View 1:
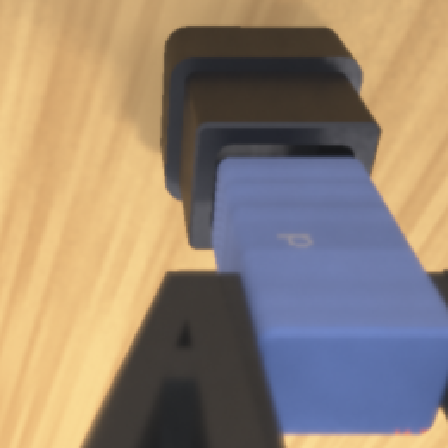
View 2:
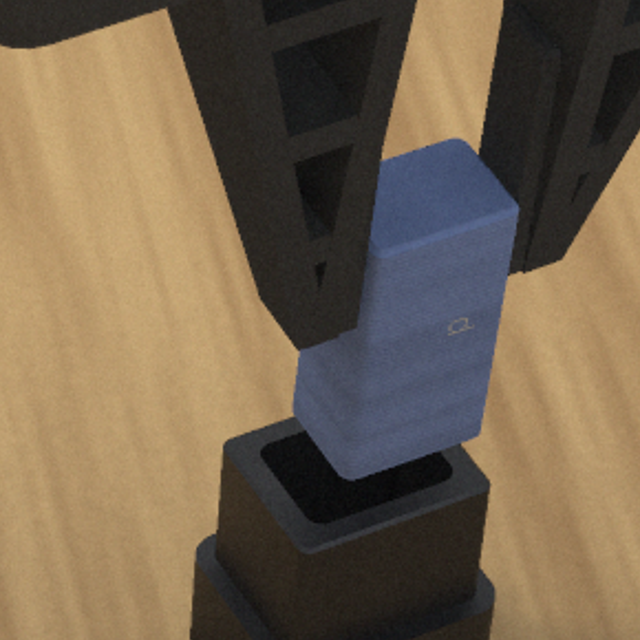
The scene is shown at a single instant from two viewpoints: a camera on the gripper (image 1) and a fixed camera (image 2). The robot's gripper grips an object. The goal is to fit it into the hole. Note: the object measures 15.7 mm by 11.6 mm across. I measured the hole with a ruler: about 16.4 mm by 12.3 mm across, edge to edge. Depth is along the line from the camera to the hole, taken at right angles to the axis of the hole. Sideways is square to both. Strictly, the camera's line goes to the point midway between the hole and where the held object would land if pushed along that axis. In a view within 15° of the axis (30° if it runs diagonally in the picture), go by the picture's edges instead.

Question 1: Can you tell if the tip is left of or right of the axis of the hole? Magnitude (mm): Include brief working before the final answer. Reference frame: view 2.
Tip at (385,423), hole at (356,462)
Gap along the axis ≈ 7.0 mm
Pushed straight in, it lands at (379,474)
Its miss has a component of 24.6 px right
Scale that way ≈ 10.17 px/mm
Offset = 24.6 / 10.17 = 2.4 mm
Answer: right, 2.4 mm

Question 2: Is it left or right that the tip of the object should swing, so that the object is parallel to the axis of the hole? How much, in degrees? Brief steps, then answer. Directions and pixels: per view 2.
Tip at (385,423)
30 mm back along its center line: (419,197)
If it were straight, that would be at (410,192)
The difference has a component of 9.2 px right
At about 10.89 px/mm, that's 9.2 / 10.89 = 0.8 mm
Its tail end leans asin(0.8 / 30) = 2° that way, so its tip points left
Answer: right, 2 degrees

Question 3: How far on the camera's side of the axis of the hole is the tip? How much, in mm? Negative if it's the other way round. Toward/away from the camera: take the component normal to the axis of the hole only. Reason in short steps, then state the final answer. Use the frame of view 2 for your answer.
View 2: tip at (385,423), hole at (356,462)
View 1: tip at (283,203), hole at (280,191)
Let g be the gap along the axis, d the offset away from view 2's camera, and s the offset to the right in view 2
s ≈ 2.4 mm
In view 2 it looks 4.0 mm out along the axis: 0.71 g + 0.71 d = 4.0
In view 1 it looks -0.1 mm across the axis (right is positive): -0.85 d - 0.52 s = -0.1
Solving: g = 7.0 mm, d = -1.4 mm
Answer: 1.4

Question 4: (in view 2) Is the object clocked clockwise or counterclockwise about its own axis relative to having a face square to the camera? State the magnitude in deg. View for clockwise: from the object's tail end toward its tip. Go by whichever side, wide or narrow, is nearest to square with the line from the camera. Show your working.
Across its tip, its midline runs from (320,446) to (449,401)
Square to the camera, that would run from (311,413) to (459,434)
So it's rolled about 36° counterclockwise
Answer: counterclockwise, 36 degrees

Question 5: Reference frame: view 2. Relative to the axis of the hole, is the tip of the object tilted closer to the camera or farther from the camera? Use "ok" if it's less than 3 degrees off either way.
ok

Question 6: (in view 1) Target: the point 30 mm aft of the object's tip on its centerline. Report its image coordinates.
(349,384)

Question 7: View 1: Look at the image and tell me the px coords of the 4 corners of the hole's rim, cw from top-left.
(217,145), (357,145), (338,233), (209,234)

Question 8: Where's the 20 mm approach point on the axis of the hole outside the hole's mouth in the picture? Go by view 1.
(316,290)

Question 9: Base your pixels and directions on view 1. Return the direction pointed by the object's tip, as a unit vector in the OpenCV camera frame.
[-0.01, -0.59, 0.81]

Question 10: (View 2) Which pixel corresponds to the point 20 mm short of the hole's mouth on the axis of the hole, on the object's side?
(371,314)

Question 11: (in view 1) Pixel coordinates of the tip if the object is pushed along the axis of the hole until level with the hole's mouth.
(273,173)
